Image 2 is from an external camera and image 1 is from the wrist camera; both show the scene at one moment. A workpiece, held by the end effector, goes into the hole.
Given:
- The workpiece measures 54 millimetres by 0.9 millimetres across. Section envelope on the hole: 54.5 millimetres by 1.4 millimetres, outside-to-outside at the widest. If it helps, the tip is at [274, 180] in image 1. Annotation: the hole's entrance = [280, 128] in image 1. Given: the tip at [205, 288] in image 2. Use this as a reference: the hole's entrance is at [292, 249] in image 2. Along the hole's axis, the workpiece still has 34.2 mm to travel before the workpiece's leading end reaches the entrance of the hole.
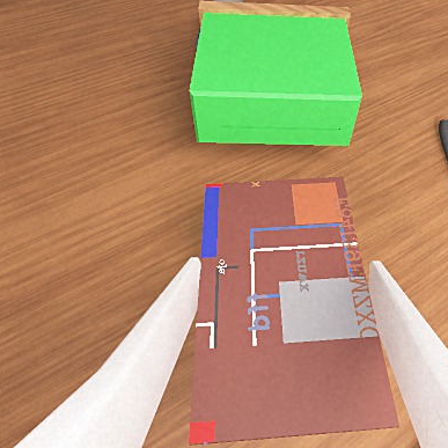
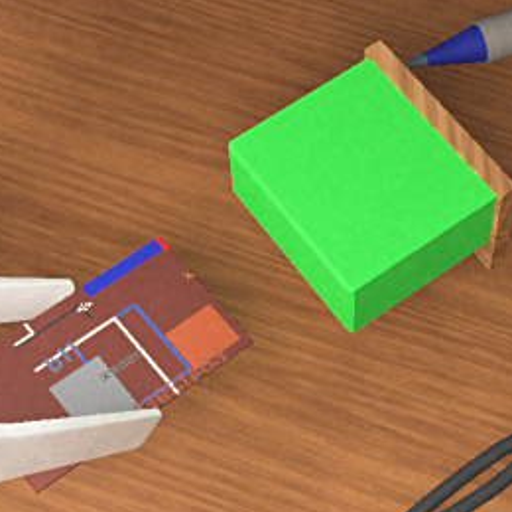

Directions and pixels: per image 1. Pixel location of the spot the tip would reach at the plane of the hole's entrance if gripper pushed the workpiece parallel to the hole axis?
[274, 120]

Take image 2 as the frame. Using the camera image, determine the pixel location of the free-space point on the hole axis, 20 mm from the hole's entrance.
[245, 279]

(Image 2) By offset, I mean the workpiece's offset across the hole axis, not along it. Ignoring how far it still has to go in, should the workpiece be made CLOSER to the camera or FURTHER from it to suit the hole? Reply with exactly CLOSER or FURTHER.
FURTHER

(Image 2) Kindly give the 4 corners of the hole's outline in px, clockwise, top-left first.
[249, 196], [337, 302], [337, 304], [249, 198]

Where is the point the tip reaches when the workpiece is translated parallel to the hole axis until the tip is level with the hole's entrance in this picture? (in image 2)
[286, 236]

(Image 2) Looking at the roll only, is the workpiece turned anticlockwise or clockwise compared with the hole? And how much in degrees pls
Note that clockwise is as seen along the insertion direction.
anticlockwise, 3°

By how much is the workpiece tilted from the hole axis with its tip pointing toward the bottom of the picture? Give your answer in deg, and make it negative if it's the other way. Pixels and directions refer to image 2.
-1

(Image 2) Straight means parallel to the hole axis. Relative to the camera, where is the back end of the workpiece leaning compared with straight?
Toward the camera

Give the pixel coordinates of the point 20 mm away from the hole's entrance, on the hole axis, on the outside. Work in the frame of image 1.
[281, 161]

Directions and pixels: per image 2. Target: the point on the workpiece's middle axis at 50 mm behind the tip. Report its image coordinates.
[83, 370]

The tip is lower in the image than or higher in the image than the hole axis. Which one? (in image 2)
higher

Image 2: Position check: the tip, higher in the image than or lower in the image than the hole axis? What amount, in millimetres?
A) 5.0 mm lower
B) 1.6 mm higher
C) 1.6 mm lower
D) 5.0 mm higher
D

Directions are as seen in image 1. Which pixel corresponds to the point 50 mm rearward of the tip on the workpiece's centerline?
[284, 301]

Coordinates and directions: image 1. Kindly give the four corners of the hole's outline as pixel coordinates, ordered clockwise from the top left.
[222, 125], [338, 128], [337, 130], [222, 127]

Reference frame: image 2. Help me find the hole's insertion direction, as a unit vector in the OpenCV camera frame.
[0.81, -0.50, 0.32]

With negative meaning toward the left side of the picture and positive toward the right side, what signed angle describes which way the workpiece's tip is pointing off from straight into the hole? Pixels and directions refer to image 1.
-3°

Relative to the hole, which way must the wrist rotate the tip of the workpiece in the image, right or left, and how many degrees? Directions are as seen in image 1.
Right, 3 degrees

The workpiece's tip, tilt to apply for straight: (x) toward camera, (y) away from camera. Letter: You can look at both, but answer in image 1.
x

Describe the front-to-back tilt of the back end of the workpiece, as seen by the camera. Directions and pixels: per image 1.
Leaning toward the camera
